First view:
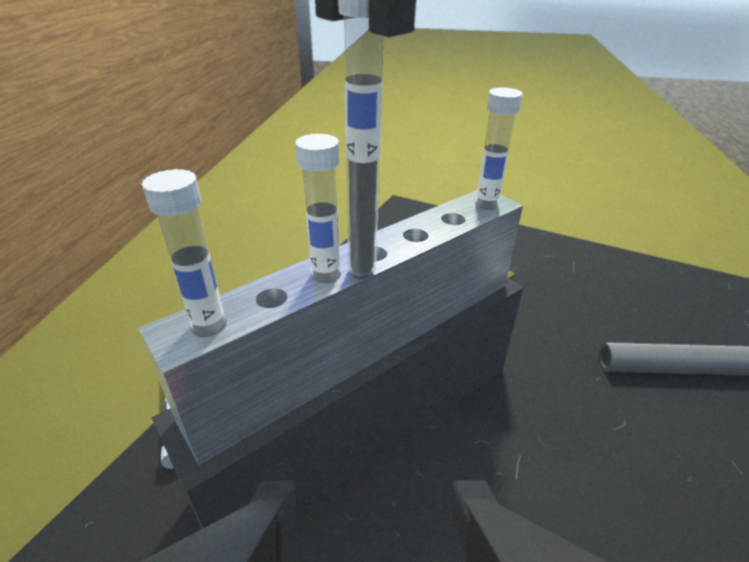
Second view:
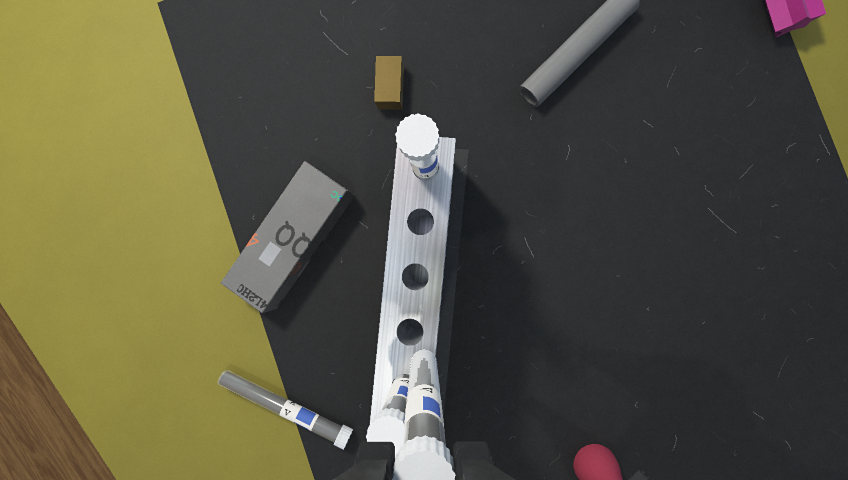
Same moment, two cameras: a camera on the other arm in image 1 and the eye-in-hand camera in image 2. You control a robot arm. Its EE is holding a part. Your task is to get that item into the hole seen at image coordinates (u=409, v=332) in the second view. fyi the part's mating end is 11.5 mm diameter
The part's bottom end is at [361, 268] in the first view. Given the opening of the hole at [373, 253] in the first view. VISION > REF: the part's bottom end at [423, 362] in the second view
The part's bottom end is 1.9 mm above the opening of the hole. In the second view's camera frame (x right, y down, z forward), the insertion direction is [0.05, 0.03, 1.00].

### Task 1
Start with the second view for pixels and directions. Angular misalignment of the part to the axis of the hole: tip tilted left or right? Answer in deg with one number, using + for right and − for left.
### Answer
-3
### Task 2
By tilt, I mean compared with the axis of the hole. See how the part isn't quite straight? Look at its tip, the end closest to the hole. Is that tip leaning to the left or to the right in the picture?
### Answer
Left
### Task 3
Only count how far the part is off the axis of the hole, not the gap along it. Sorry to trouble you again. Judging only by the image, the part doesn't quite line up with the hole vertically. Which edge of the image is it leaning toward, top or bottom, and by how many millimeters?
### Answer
Bottom, 12.8 mm
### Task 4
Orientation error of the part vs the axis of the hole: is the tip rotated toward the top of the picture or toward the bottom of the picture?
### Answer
Up
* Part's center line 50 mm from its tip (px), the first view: [363, 153]
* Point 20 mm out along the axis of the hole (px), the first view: [374, 213]
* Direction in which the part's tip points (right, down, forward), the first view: [-0.02, 0.77, 0.64]
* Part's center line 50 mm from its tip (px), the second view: [423, 402]
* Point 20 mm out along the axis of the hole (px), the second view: [405, 340]
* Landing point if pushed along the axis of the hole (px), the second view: [424, 361]
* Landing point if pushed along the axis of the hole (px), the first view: [361, 271]
